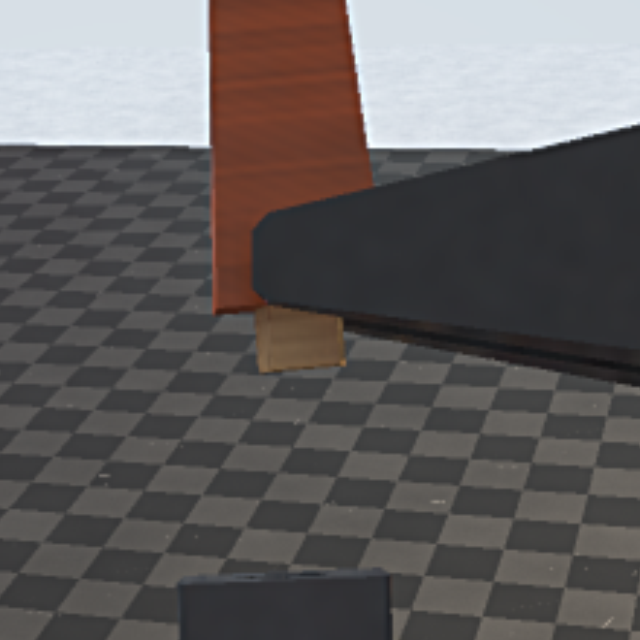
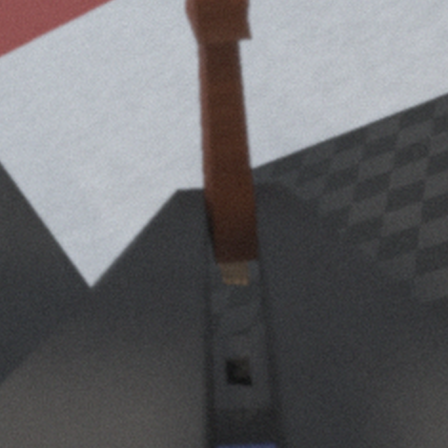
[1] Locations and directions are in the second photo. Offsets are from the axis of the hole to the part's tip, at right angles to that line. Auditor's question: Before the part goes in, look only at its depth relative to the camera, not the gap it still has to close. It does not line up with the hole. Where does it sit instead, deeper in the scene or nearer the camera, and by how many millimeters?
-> Nearer the camera, 2.5 mm
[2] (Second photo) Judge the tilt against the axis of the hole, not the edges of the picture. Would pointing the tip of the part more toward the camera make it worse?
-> Yes
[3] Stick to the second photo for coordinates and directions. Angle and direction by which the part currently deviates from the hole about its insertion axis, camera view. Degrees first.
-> 6° counterclockwise
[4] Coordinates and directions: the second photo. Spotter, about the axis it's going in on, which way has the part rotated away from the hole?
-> Counterclockwise
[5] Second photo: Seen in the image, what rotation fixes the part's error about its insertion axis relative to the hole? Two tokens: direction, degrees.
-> clockwise 6
